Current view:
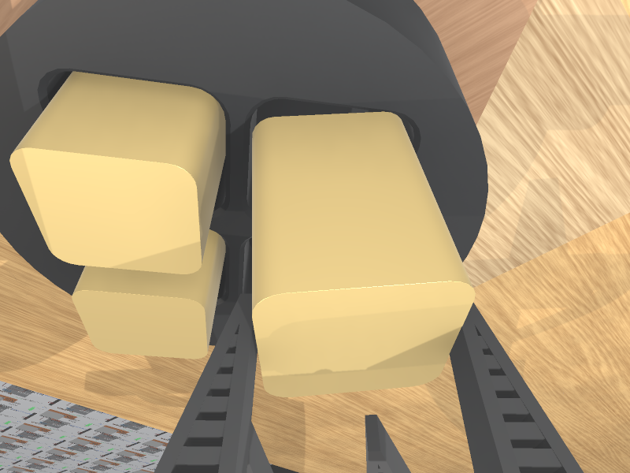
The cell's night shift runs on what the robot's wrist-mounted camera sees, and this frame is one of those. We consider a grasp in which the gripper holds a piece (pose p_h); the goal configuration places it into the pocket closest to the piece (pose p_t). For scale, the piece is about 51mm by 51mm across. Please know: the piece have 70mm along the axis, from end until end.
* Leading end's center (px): x=327, y=176
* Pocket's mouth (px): x=324, y=176
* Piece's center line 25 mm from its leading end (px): x=336, y=224
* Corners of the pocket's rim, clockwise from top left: x=251, y=97, x=423, y=120, x=379, y=234, x=245, y=221
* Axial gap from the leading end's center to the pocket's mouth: 5 mm
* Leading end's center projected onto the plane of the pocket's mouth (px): x=326, y=167
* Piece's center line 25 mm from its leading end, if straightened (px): x=328, y=226
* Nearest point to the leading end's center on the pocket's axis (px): x=325, y=185
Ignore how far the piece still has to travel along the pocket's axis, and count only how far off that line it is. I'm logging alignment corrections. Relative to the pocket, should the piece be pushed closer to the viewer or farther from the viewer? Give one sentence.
It should be pushed farther from the viewer.
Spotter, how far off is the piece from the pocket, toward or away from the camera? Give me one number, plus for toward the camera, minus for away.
+4 mm
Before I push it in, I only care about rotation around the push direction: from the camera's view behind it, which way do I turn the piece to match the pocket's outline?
Clockwise
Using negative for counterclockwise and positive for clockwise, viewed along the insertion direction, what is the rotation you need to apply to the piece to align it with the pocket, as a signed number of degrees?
+8°
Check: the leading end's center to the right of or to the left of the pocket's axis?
Right
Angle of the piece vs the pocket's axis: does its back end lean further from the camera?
No
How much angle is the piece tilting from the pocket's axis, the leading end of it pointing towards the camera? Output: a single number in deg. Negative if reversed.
-2
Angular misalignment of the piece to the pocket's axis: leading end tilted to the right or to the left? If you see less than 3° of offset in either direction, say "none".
Left
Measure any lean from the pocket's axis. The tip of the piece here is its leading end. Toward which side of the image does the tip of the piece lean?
Left
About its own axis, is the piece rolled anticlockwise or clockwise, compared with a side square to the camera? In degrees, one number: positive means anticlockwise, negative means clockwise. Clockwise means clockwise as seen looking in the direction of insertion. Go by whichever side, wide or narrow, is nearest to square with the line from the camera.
-10
